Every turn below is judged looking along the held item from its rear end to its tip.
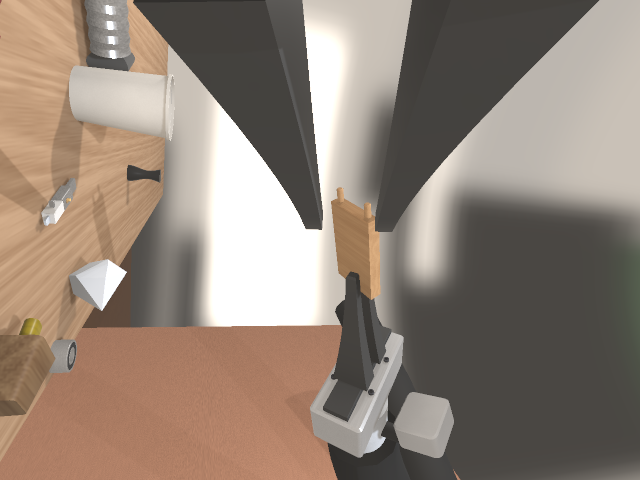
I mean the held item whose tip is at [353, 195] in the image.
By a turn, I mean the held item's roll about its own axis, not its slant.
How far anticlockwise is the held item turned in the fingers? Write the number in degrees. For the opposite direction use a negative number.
26
